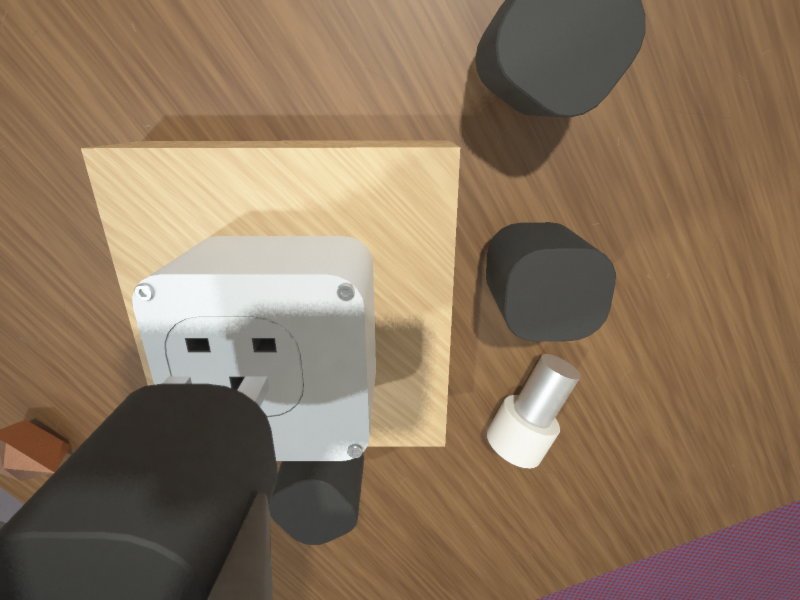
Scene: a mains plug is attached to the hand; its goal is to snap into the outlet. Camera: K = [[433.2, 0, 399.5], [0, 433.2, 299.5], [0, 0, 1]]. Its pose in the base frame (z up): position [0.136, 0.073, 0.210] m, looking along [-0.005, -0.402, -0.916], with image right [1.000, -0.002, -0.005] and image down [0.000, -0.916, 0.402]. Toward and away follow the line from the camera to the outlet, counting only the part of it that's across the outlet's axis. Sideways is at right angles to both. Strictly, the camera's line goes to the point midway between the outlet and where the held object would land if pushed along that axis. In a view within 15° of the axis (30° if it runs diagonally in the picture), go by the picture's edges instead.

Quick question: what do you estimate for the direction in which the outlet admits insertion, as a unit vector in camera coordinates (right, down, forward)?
[0.00, -0.40, 0.92]
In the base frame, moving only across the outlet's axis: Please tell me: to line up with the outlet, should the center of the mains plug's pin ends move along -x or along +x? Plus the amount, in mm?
4.0 mm -x
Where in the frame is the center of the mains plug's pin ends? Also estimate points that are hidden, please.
[225, 408]
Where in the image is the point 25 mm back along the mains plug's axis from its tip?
[186, 473]
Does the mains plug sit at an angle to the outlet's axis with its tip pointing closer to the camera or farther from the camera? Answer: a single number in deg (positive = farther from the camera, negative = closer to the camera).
0.0
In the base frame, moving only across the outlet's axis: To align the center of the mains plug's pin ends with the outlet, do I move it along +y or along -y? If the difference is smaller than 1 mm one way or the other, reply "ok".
ok
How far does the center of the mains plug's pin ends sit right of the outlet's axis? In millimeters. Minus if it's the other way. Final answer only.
+3.5
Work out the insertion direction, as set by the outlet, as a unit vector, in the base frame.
[0.00, 0.00, -1.00]
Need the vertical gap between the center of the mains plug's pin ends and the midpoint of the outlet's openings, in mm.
20.4
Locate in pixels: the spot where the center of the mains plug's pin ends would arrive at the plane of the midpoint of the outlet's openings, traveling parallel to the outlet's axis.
[247, 370]
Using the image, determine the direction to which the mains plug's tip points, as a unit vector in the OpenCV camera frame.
[0.00, -0.40, 0.92]
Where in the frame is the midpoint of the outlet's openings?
[235, 369]
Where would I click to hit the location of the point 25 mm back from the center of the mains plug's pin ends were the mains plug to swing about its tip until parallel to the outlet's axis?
[186, 473]
